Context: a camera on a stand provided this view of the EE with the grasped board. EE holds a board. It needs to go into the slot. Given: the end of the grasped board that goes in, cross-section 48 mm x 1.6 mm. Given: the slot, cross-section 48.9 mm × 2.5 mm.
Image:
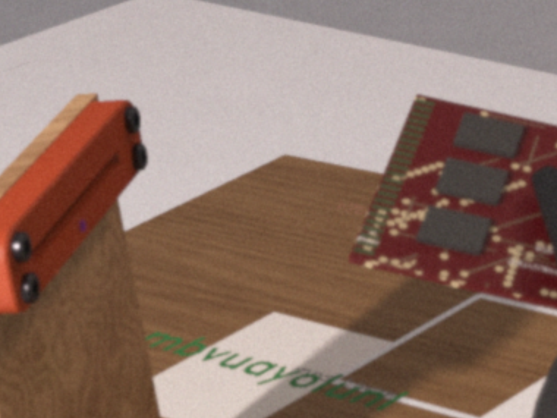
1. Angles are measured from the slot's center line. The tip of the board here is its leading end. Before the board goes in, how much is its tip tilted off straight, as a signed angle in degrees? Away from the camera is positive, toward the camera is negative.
-6°

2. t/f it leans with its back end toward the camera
false

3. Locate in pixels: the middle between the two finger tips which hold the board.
x=555, y=205

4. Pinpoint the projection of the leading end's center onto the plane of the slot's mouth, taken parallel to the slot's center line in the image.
x=76, y=192

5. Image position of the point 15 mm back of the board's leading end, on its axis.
x=465, y=193

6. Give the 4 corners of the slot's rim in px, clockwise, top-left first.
x=117, y=150, x=120, y=162, x=33, y=265, x=30, y=252

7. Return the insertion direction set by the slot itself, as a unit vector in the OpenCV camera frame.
[-0.98, 0.06, 0.17]

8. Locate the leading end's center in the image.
x=383, y=174

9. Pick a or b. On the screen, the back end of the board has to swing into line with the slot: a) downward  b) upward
b

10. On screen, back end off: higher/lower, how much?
Lower, 16°

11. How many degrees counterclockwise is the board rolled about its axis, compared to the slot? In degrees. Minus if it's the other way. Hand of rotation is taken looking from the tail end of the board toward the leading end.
16

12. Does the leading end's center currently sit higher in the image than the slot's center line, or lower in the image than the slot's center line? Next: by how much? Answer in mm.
2 mm higher

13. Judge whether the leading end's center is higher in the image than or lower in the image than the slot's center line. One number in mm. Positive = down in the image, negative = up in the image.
-2

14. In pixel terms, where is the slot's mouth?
x=77, y=205

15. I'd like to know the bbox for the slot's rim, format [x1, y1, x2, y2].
[30, 150, 120, 265]
